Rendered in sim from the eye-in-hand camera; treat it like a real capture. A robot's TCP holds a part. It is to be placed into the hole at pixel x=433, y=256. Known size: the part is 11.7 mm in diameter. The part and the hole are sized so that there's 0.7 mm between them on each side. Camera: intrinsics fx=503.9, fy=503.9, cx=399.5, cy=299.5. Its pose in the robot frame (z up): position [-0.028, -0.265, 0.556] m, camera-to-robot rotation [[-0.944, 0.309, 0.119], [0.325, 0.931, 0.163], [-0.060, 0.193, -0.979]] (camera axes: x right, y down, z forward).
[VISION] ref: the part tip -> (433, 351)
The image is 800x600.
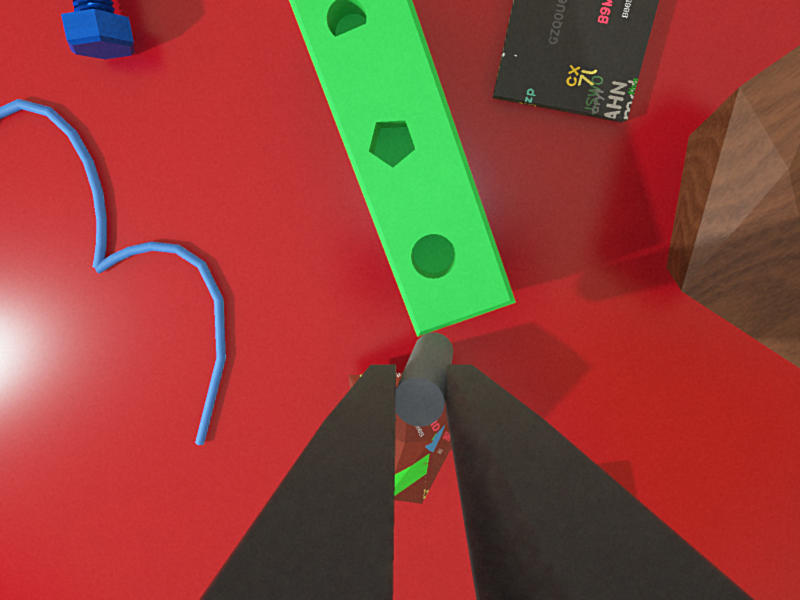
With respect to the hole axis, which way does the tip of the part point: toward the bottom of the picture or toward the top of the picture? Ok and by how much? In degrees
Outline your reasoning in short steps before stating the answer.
Tip at (433, 351)
30 mm back along its center line: (422, 387)
If it were straight, that would be at (434, 387)
The difference has a component of 0.6 px toward the bottom of the picture
At about 3.91 px/mm, that's 0.6 / 3.91 = 0.2 mm
Its back end leans asin(0.2 / 30) = 0° that way
Answer: 0 degrees

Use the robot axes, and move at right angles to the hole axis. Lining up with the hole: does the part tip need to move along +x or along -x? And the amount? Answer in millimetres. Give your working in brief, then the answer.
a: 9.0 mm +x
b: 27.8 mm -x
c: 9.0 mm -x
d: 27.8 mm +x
Move right ≈ -0.4 mm, along [-0.95, 0.33, 0.00]
Move toward the bottom of the picture ≈ -28.3 mm, along [0.33, 0.95, 0.00]
x: -0.4 × -0.95 + -28.3 × 0.33 = -9.0 mm
Answer: c

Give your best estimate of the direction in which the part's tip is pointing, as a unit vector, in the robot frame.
[-0.09, 0.03, -1.00]

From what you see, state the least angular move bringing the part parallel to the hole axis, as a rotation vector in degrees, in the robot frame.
[-1, -5, 0]

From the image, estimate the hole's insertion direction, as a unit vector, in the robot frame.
[0.00, 0.00, -1.00]

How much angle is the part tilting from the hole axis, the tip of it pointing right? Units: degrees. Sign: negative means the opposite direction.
5

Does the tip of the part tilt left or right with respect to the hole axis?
right

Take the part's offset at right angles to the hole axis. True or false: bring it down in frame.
False

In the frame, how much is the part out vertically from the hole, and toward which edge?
28.3 mm, toward the bottom edge
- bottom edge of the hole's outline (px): (433, 278)
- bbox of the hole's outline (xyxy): [411, 233, 456, 278]
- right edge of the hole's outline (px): (456, 256)
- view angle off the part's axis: 18 degrees
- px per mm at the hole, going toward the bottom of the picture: 3.4

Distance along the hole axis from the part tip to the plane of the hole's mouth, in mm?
Can't tell exactly from nearly end-on: about 0 to 14 mm. A look from the side would help.
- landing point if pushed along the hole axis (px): (433, 349)
